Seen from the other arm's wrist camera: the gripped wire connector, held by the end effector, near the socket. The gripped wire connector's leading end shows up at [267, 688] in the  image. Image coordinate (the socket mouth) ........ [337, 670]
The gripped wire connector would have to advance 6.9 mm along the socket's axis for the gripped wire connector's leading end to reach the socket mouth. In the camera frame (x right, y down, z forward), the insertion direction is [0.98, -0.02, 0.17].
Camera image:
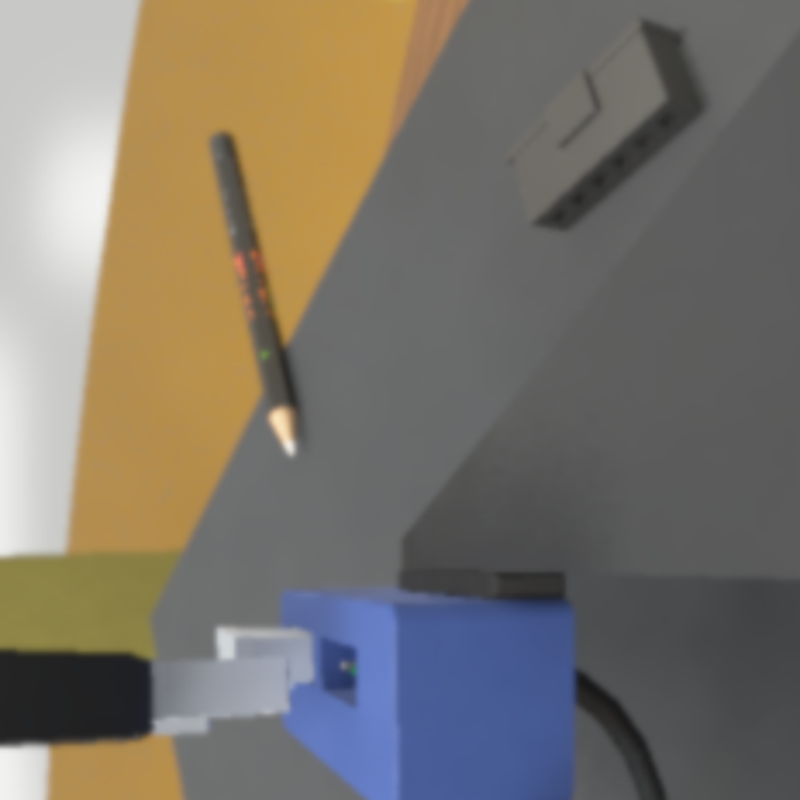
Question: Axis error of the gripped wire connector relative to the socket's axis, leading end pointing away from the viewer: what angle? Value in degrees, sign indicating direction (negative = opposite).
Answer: +7

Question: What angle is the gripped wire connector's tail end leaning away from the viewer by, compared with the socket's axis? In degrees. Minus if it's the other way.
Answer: -7

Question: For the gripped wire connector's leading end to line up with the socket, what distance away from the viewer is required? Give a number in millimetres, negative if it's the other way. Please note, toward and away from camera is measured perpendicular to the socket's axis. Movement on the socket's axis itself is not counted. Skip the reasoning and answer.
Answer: -0.9

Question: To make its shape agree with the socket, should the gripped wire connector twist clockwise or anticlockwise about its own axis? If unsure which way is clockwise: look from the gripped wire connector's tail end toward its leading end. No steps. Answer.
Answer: Clockwise

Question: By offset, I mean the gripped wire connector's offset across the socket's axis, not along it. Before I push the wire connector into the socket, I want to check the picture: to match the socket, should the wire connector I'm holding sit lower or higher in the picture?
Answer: higher

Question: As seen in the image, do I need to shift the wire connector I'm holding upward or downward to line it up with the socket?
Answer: upward

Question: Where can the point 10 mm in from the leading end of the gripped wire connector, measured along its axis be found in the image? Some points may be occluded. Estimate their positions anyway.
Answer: [167, 692]

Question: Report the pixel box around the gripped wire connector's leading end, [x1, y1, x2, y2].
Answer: [246, 656, 292, 715]

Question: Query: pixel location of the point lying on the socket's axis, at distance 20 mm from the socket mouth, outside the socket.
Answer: [133, 677]

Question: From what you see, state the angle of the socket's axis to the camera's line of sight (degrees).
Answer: 78

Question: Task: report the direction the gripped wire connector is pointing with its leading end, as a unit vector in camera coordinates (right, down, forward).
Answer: [0.96, -0.02, 0.29]

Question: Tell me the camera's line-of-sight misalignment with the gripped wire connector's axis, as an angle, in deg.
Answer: 74

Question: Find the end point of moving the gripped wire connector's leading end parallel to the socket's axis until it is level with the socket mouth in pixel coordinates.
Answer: [336, 685]

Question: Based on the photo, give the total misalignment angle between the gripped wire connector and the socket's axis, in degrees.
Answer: 7
